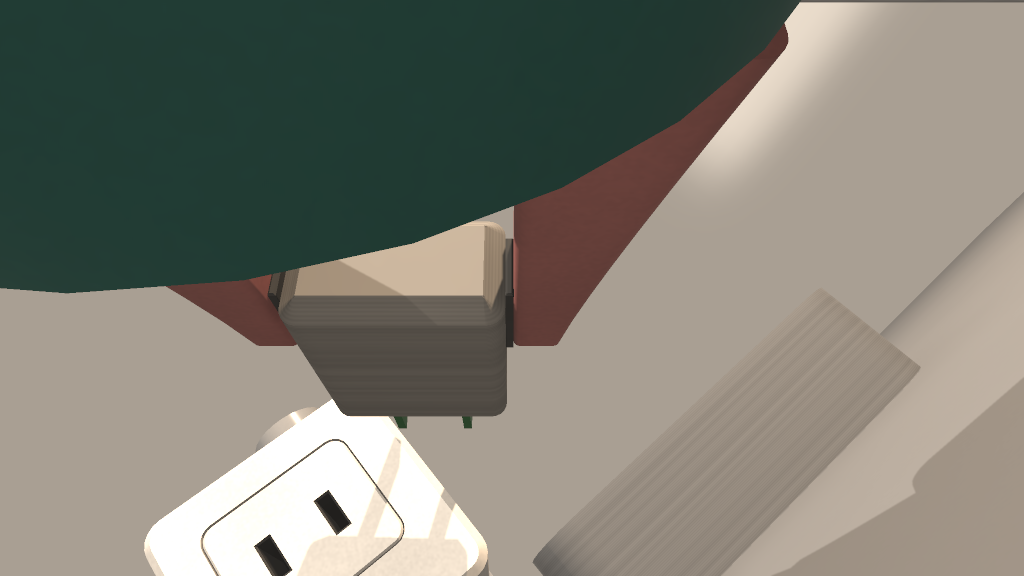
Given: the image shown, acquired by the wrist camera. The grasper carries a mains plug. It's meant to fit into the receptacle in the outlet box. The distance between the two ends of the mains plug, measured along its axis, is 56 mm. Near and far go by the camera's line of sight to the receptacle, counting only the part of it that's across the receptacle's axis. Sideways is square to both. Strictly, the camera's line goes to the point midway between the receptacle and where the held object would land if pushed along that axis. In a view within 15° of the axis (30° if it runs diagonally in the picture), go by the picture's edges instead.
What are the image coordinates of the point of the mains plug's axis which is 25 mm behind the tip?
[421, 362]
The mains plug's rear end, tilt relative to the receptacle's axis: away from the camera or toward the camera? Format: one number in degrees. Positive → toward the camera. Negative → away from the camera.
0
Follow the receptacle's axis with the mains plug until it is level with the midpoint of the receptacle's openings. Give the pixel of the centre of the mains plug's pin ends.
[438, 422]
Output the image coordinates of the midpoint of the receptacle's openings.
[303, 534]
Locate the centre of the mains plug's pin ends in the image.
[436, 413]
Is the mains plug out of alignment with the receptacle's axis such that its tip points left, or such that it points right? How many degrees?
1 deg right
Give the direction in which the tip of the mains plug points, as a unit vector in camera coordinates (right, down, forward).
[0.00, 0.50, 0.86]
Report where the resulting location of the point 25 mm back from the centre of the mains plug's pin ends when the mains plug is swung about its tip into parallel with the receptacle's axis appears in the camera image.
[424, 359]
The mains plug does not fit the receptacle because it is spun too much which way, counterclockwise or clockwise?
clockwise
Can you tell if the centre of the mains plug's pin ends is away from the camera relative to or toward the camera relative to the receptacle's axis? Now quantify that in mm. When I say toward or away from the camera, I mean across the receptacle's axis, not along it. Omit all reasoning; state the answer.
5 mm away
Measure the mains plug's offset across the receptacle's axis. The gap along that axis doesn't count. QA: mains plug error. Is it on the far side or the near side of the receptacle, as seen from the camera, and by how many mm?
Far side, 5 mm
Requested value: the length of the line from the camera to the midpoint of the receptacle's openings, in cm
13.8 cm
